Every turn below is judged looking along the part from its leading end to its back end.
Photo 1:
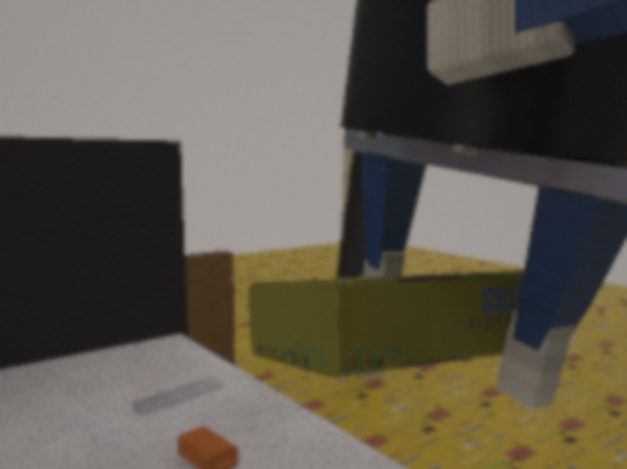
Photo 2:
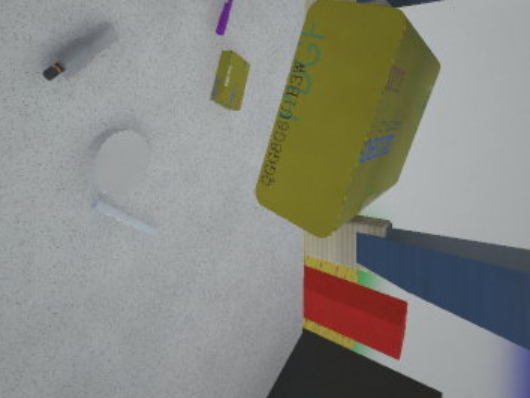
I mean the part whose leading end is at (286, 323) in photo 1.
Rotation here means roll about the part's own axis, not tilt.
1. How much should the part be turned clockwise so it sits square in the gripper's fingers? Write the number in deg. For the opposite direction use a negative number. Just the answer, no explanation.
18

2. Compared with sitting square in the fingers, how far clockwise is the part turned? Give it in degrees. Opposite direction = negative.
-18
